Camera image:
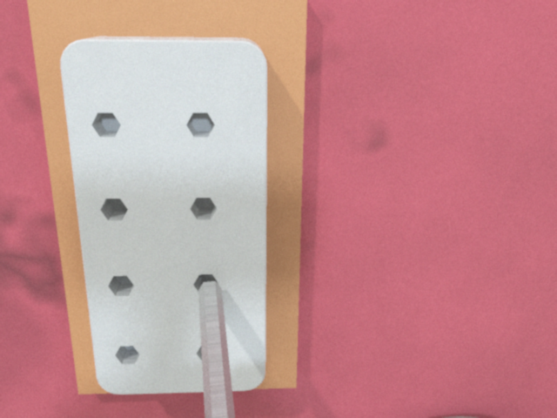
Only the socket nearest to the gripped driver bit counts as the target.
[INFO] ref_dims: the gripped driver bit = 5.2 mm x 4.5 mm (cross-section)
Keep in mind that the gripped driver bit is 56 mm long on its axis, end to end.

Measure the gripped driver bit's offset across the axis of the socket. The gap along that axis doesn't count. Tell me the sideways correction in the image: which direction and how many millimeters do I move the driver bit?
Left, 0.9 mm

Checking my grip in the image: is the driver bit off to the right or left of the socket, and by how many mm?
Right, 0.9 mm

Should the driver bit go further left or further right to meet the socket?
left

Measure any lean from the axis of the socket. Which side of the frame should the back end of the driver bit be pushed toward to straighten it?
Left

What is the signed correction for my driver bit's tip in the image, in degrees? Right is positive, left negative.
7°

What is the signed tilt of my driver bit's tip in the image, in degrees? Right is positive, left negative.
-7°

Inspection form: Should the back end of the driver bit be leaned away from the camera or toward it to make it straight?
The back end should be leaned 11° toward the camera.
